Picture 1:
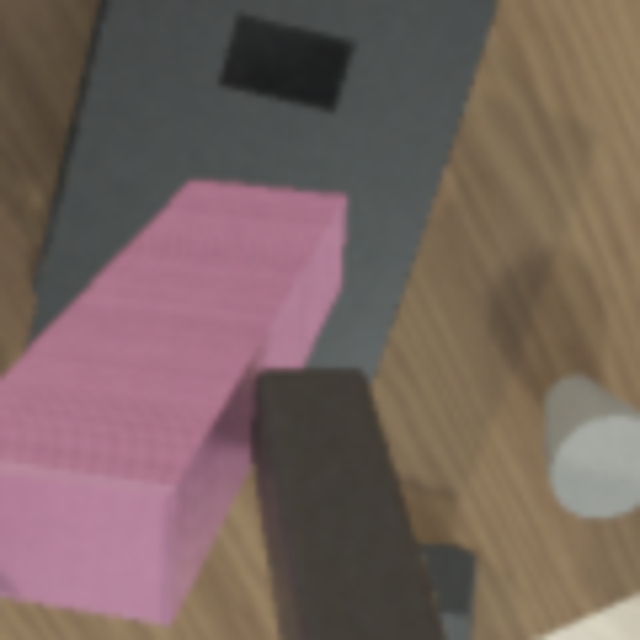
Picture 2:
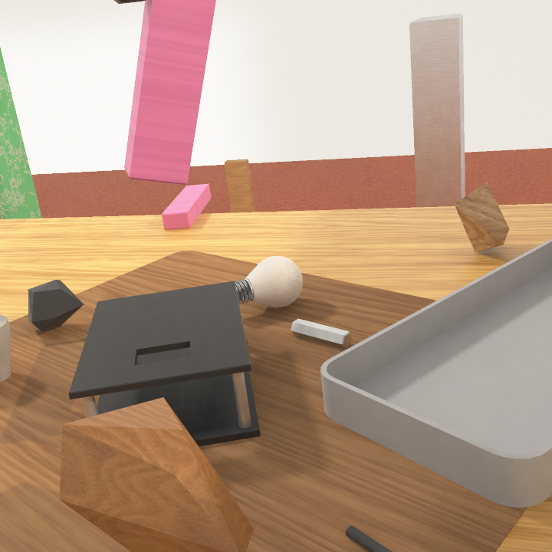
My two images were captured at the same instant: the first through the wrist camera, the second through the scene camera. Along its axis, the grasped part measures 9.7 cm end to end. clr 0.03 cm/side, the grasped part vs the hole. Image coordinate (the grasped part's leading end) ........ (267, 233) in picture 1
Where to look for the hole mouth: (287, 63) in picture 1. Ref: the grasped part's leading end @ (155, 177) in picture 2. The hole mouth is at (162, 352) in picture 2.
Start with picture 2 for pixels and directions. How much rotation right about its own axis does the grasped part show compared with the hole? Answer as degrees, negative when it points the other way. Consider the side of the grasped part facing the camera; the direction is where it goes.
13.0

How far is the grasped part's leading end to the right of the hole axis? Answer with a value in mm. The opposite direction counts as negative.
9.8

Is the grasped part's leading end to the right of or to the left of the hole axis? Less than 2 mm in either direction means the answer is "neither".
Right

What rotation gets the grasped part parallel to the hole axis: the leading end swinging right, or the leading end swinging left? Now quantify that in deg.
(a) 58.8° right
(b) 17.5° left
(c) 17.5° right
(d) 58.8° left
c

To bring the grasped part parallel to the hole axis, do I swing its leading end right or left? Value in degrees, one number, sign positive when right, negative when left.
17.5

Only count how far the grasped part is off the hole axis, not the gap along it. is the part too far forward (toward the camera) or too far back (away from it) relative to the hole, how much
too far back, 6.2 mm

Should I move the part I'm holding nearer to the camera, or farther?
I should move it nearer.
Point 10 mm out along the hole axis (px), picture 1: (293, 78)
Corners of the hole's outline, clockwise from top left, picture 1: (237, 12), (356, 42), (335, 113), (217, 85)
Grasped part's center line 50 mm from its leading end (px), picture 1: (181, 355)
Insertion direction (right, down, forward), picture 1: [0.00, -0.49, 0.87]
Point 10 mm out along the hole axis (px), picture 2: (158, 331)
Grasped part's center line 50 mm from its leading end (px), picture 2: (173, 46)
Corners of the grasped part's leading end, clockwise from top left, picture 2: (126, 170), (177, 176), (184, 184), (131, 178)
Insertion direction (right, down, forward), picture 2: [0.11, 0.93, 0.36]
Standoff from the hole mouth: 72.6 mm
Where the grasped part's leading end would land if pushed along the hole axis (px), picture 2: (184, 342)
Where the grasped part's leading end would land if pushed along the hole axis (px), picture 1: (230, 87)
